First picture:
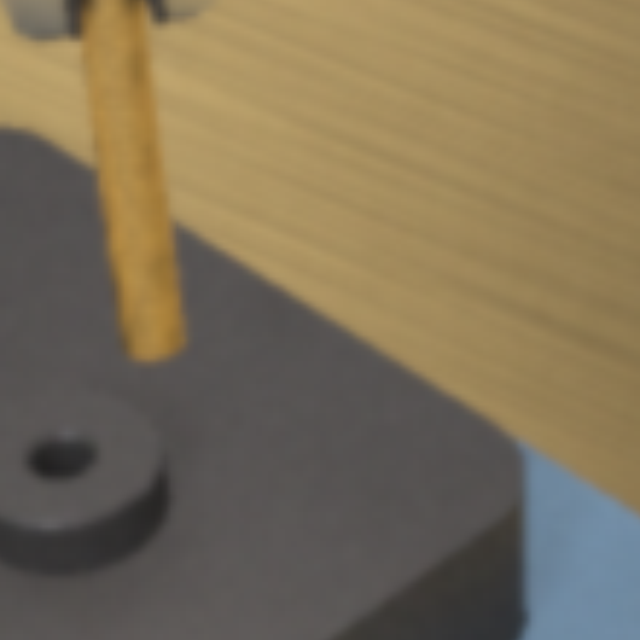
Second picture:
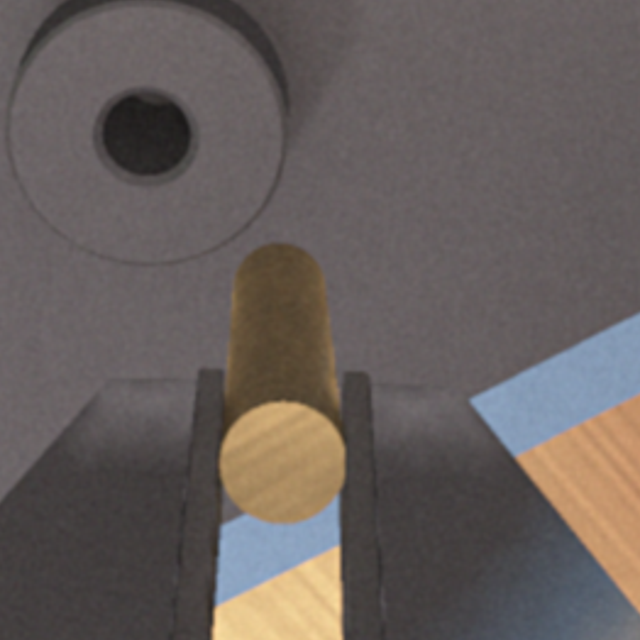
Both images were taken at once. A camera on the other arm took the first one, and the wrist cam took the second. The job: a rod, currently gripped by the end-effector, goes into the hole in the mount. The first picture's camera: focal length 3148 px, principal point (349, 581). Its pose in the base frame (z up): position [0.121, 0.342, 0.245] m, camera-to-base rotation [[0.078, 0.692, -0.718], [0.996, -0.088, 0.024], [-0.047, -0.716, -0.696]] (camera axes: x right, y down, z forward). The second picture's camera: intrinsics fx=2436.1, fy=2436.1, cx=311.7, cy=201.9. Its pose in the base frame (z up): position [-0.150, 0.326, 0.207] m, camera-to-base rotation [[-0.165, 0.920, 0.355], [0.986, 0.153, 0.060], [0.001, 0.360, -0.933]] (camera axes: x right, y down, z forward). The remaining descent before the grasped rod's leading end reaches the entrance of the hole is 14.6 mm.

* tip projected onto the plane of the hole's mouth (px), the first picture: (167, 468)
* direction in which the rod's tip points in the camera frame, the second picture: [-0.02, -0.16, 0.99]
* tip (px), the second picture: (279, 288)
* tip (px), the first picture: (152, 344)
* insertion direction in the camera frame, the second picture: [0.00, -0.36, 0.93]
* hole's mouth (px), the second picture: (146, 137)
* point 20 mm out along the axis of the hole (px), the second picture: (124, 252)
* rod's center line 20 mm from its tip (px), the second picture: (280, 362)
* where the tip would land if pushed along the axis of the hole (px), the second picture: (281, 202)
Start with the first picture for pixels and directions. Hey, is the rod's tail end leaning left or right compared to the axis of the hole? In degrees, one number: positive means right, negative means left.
0
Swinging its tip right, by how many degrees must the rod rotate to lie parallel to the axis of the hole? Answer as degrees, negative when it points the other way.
0
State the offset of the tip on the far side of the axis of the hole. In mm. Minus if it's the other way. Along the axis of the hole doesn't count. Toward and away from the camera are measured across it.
-3.7
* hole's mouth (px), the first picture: (61, 454)
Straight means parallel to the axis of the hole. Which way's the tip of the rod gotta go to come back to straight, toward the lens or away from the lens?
Away
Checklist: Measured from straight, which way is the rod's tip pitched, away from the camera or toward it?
The tip is pitched 12° toward the camera.
